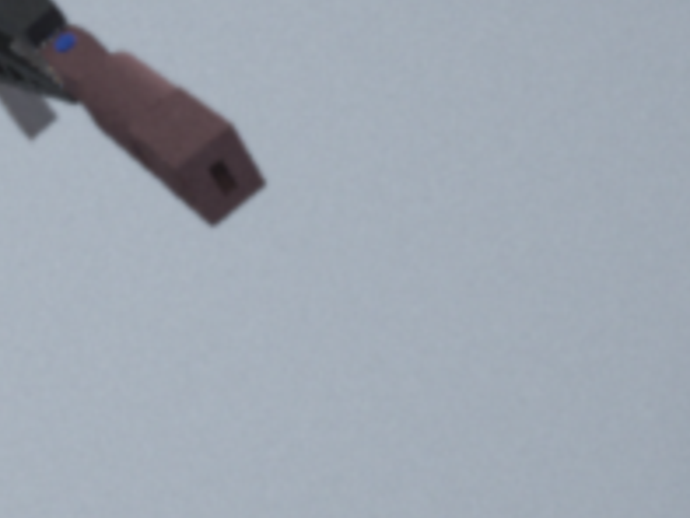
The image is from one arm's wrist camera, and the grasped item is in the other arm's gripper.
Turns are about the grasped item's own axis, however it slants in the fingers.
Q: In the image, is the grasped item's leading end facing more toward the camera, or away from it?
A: toward
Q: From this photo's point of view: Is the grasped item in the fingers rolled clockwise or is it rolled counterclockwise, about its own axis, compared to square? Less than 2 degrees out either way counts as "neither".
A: neither
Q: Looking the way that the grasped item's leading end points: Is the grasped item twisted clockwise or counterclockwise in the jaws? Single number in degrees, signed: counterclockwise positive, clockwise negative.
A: 0
